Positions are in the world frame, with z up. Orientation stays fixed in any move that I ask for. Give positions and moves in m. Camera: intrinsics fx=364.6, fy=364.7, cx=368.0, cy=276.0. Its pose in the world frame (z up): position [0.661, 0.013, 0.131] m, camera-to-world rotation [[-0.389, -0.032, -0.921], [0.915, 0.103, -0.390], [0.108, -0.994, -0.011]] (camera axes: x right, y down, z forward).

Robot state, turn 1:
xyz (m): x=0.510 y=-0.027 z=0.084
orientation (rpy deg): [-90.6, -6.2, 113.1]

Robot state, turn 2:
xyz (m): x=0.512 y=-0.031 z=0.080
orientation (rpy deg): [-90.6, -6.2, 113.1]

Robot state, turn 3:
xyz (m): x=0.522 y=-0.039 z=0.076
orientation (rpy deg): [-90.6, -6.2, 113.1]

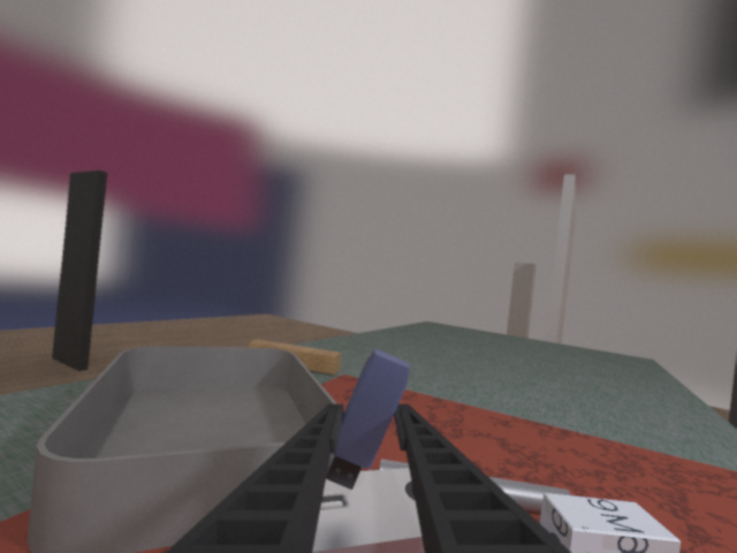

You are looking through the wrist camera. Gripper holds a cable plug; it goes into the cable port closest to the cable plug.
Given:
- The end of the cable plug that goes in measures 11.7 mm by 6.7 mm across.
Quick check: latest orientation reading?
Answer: [-90.6, -6.2, 113.1]

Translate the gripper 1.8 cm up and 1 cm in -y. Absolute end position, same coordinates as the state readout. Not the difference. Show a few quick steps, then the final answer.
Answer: Now at x=0.522 y=-0.039 z=0.076
Move by x=0.000 y=-0.010 z=0.018
x: 0.522 + 0.000 = 0.522
y: -0.039 - 0.010 = -0.049
z: 0.076 + 0.018 = 0.094
So: x=0.522 y=-0.049 z=0.094

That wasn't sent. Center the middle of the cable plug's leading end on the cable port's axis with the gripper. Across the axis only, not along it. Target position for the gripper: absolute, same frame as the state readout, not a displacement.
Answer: x=0.521 y=-0.042 z=0.076
